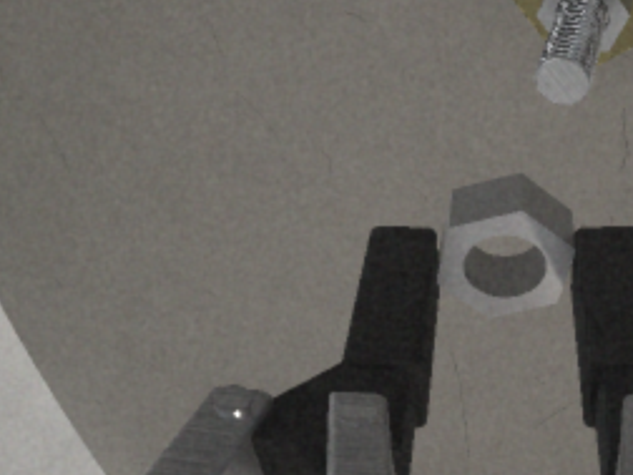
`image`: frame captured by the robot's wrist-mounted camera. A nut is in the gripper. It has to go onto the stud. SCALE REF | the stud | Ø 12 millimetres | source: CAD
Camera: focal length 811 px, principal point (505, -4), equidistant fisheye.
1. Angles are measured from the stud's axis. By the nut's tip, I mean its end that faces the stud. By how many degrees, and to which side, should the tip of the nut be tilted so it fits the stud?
11° to the right
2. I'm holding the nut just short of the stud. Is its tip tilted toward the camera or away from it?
Away from the camera.
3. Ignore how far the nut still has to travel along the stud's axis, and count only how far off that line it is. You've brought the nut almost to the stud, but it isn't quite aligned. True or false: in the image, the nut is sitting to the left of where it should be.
True
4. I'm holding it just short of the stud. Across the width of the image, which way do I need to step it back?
To the right.
